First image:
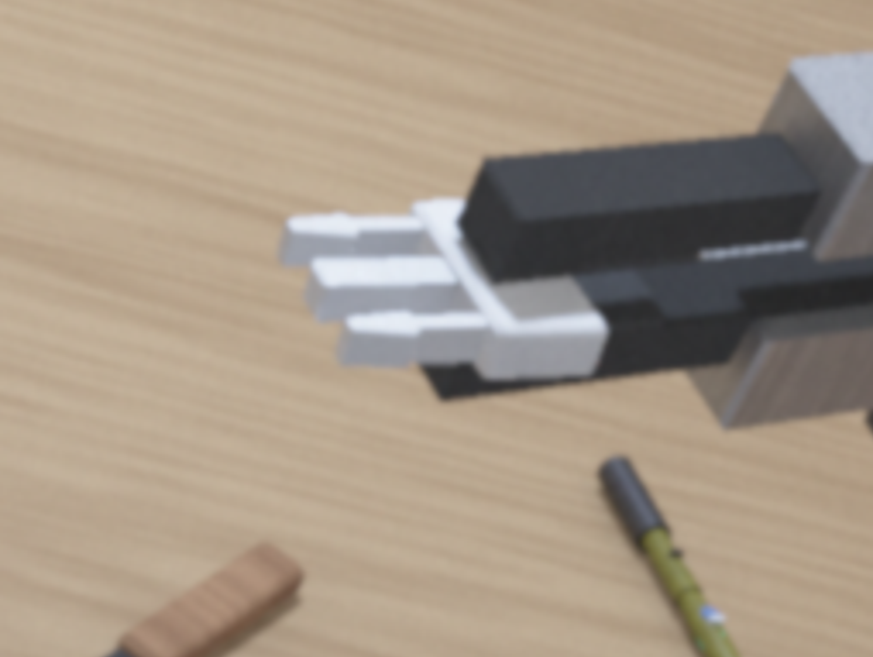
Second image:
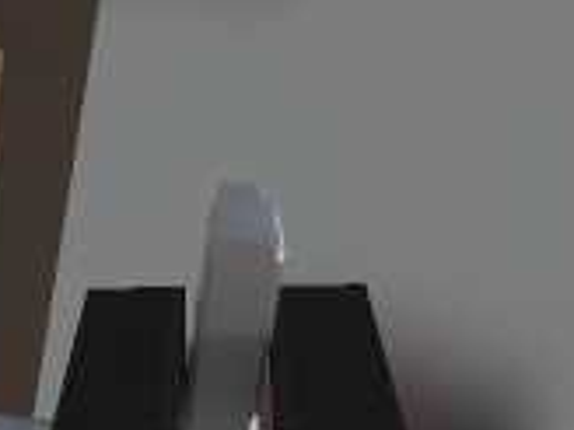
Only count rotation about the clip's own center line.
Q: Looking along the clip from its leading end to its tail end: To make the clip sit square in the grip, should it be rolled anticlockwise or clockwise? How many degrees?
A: 9 degrees clockwise
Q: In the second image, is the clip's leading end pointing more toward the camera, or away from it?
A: away
